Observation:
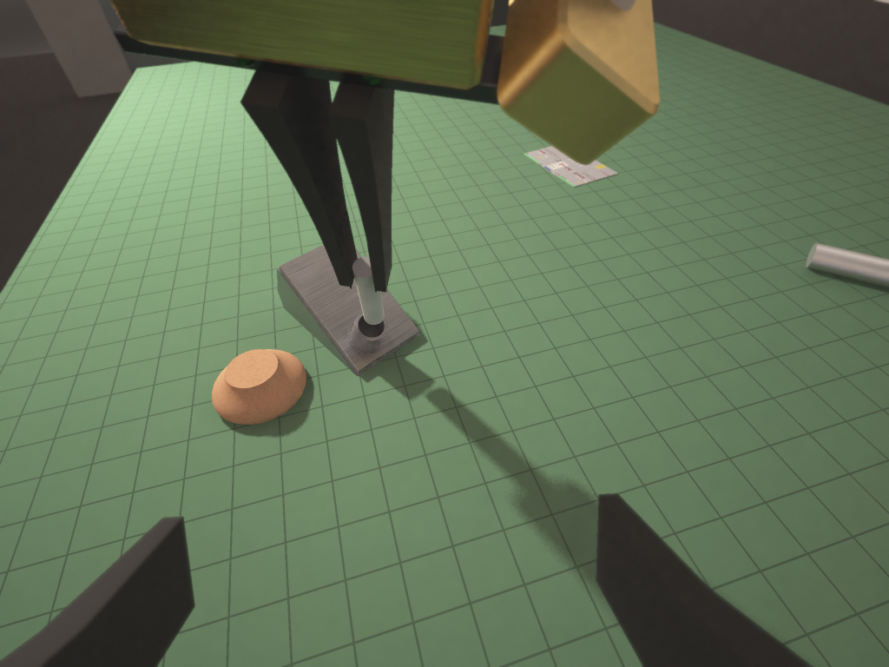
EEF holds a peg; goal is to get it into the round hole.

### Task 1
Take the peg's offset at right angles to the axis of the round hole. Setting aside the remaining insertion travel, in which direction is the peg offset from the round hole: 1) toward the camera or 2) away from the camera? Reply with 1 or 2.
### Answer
2
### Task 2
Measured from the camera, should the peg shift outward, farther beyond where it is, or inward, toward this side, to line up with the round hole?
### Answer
Inward
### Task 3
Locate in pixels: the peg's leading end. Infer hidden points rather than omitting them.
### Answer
(374, 315)
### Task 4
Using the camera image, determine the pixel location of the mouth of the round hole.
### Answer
(371, 325)
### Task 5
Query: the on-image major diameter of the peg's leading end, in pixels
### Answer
21 px
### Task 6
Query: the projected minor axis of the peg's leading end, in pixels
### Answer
18 px
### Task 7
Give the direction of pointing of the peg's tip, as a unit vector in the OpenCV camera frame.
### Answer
[-0.05, 0.43, 0.90]
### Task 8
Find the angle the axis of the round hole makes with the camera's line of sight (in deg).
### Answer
25 deg
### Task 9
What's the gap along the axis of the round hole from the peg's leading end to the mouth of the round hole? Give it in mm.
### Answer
4.2 mm
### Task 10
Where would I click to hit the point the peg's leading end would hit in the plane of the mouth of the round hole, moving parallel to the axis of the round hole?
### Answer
(372, 318)
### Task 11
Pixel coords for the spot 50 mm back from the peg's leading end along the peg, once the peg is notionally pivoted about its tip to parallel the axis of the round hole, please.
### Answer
(390, 274)
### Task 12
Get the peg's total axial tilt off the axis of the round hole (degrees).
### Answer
15 deg
